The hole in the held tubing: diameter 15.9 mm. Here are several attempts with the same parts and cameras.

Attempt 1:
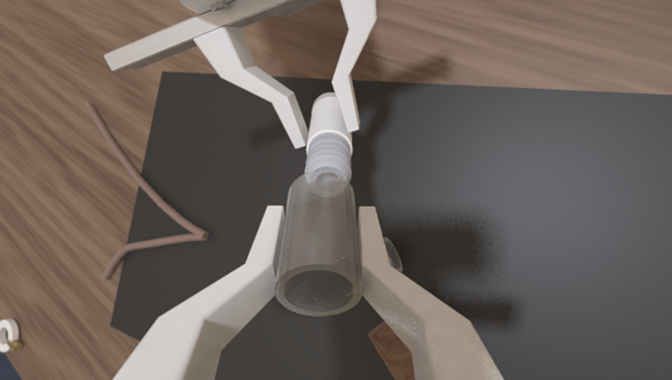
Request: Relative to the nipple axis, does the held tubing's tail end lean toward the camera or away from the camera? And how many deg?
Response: away, 1.8 degrees

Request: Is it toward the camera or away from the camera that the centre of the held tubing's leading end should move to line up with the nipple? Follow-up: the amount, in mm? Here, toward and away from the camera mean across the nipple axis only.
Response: toward, 0.5 mm
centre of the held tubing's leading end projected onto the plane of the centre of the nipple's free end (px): (322, 183)

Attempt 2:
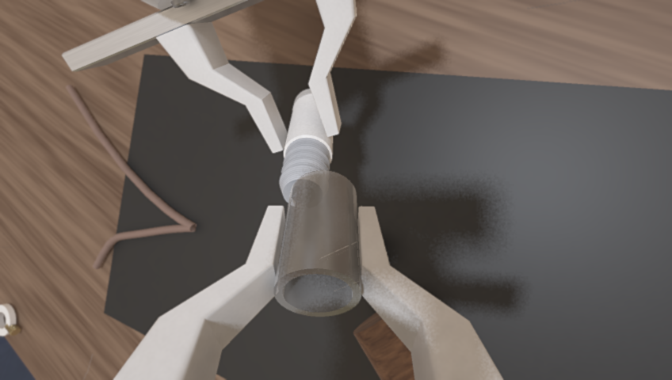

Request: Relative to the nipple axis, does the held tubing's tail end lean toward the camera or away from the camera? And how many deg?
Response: 0.0 degrees
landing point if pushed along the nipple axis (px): (323, 194)
